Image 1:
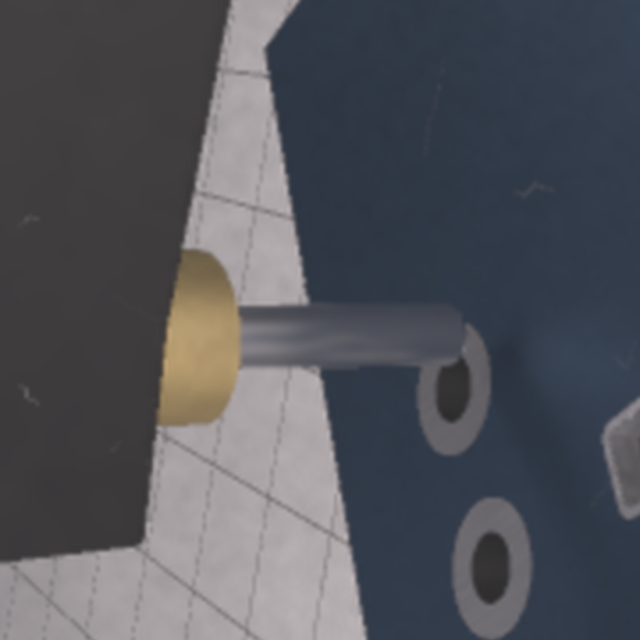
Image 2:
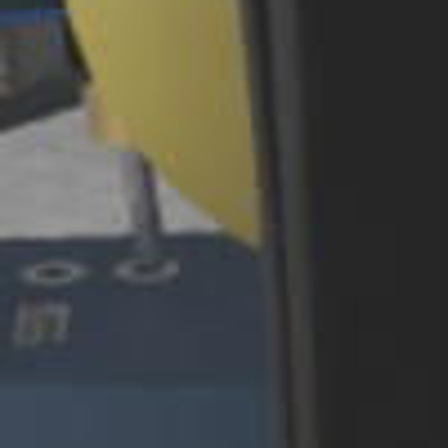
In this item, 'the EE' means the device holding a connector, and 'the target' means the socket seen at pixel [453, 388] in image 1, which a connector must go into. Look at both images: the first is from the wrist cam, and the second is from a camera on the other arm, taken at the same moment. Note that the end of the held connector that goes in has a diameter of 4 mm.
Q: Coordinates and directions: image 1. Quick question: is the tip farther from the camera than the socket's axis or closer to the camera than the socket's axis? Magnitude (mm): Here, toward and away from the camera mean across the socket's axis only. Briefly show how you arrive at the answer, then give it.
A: Image 1: tip at [455, 334], socket at [453, 388]
Image 2: tip at [155, 265], socket at [147, 269]
Let g be the gap along the axis, d the offset away from image 1's camera, and s the offset downward in image 1
s ≈ -3.5 mm
In image 1 it looks 0.2 mm out along the axis: 0.86 g + 0.5 d + 0.01 s = 0.2
In image 2 it looks 1.1 mm across the axis (right is positive): 0.57 d - 0.82 s = 1.1
Solving: g = 2.1 mm, d = -3.1 mm
Final answer: closer, 3.1 mm
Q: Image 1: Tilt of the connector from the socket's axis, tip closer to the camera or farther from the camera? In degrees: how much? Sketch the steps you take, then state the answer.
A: If it were straight, the connector would be seen about 60° from end-on
It's seen about 58° from end-on
Its tail end leans 60 - 58 = 2° closer to the camera, so its tip points farther from the camera
Final answer: farther, 2 degrees
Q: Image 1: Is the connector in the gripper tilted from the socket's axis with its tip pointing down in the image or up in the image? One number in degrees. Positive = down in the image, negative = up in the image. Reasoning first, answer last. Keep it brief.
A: Tip at [455, 334]
10 mm back along its center line: [315, 336]
If it were straight, that would be at [313, 318]
The difference has a component of 17.2 px down in the image
At about 15.76 px/mm, that's 17.2 / 15.76 = 1.1 mm
Its tail end leans asin(1.1 / 10) = 6° that way, so its tip points up in the image
Final answer: -6
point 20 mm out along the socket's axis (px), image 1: [173, 358]
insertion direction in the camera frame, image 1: [0.97, 0.11, 0.22]
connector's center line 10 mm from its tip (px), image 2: [142, 193]
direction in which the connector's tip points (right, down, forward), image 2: [0.16, 0.93, 0.34]
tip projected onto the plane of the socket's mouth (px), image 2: [155, 280]
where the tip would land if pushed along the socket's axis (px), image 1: [484, 338]
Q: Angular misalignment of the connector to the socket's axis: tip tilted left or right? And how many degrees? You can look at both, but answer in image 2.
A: right, 7 degrees
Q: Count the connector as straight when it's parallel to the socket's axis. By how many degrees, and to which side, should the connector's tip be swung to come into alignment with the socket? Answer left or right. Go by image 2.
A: 7 degrees, left
